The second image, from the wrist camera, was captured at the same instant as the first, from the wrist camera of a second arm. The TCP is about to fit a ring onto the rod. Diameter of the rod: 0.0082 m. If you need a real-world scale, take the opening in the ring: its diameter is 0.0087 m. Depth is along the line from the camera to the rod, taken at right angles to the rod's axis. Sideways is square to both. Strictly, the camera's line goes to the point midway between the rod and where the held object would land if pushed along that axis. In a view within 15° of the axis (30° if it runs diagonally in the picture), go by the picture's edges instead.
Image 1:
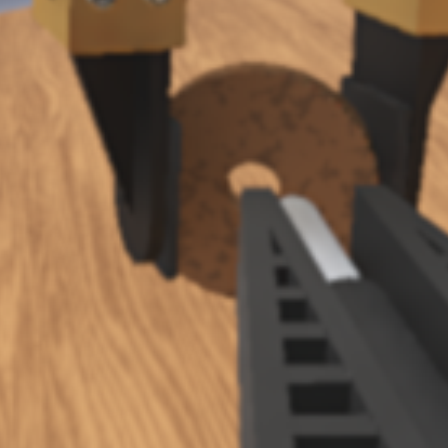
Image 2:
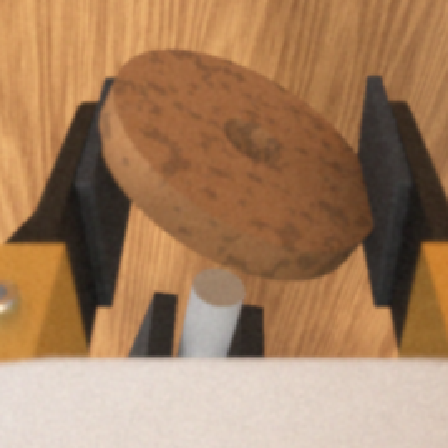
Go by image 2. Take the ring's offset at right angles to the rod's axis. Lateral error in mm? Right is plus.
-2 mm
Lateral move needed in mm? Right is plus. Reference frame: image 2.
2 mm
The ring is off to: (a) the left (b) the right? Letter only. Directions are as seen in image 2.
a
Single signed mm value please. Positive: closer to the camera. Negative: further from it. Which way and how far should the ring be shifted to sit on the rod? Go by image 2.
2
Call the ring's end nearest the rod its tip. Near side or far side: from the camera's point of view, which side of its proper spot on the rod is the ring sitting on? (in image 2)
Far side
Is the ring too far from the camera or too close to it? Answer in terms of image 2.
Too far from the camera, by 2 mm.
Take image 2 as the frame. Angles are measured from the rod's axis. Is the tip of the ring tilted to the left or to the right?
The tip is tilted to the left.
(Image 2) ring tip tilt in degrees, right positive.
-16
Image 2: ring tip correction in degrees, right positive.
16
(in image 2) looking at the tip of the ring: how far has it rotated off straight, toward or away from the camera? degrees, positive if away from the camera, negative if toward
-3°
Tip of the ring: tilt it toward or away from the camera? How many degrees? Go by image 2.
Away, 3°
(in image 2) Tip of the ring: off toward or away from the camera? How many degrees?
Toward, 3°
